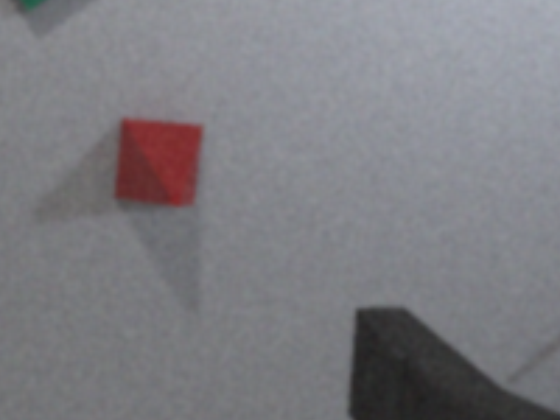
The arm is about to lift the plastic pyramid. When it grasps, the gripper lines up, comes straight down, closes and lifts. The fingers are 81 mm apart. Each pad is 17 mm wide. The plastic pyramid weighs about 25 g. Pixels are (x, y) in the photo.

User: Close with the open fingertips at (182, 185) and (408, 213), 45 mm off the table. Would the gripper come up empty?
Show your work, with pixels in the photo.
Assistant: Way in: a finger hits the plastic pyramid at (180, 206).
Answer: Yes
